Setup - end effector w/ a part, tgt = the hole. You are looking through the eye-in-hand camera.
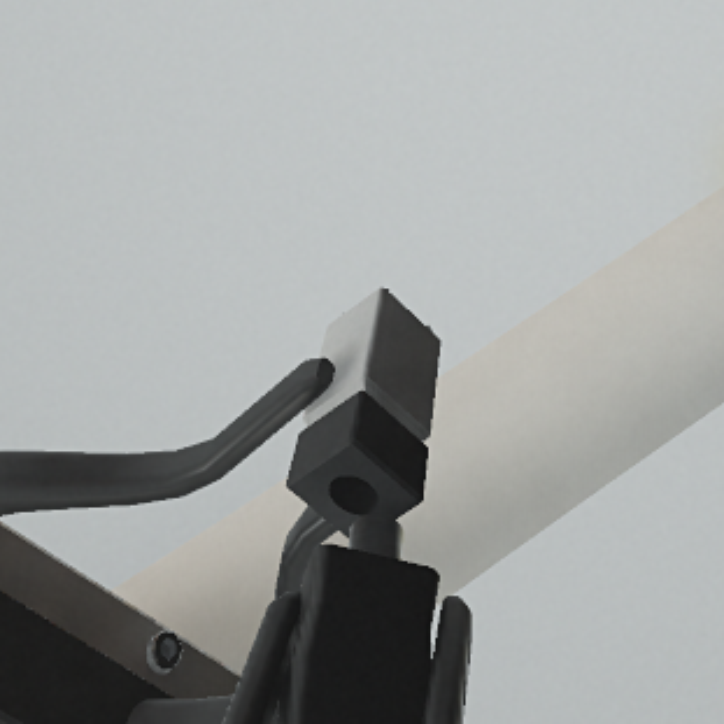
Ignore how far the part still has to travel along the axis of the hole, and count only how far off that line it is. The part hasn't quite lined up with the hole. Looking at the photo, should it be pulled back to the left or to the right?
It should be pulled back to the left.
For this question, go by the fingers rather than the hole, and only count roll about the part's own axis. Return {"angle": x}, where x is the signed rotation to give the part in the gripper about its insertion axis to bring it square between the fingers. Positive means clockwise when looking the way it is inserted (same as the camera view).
{"angle": -19}
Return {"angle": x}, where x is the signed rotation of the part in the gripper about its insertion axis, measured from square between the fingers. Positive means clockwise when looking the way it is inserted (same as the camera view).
{"angle": 19}
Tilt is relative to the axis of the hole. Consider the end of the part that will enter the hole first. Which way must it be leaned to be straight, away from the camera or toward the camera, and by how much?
Toward the camera, 2°
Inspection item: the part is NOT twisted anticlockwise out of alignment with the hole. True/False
False
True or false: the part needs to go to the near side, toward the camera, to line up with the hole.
True
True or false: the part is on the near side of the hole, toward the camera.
False
